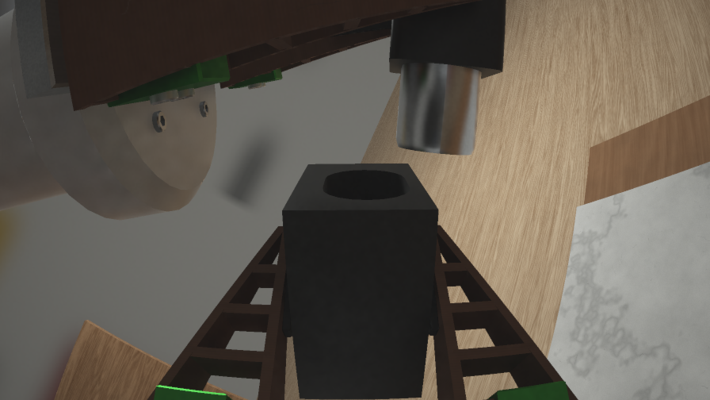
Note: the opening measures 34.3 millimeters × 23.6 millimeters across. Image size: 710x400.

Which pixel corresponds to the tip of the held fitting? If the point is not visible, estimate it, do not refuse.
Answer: [432, 147]
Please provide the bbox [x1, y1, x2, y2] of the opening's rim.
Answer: [322, 170, 409, 199]
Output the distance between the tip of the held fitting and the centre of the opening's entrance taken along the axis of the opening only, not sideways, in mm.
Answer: 11.3 mm
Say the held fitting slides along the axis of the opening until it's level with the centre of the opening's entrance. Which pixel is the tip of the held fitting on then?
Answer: [431, 190]
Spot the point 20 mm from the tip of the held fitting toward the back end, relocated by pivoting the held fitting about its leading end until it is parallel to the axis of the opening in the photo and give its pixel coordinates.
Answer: [434, 70]
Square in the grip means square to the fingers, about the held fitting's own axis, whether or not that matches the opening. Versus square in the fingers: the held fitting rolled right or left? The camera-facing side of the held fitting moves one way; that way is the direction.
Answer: left
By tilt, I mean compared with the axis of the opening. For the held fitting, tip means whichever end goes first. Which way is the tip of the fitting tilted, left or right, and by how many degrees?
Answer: Left, 4 degrees
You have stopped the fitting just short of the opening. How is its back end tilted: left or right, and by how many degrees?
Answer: Right, 4°
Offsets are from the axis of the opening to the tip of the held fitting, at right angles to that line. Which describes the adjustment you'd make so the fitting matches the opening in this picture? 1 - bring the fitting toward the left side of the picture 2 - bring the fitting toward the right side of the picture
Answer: 1
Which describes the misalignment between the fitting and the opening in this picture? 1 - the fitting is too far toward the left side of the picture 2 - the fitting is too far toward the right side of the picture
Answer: 2
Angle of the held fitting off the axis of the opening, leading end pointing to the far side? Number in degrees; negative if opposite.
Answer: -4
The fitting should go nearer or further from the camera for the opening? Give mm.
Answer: Further, 6.5 mm.
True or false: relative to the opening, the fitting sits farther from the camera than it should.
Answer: False
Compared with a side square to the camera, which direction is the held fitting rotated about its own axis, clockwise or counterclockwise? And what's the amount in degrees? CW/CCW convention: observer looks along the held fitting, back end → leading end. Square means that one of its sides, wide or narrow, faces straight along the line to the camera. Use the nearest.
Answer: counterclockwise, 6°
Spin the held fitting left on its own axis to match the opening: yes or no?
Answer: no
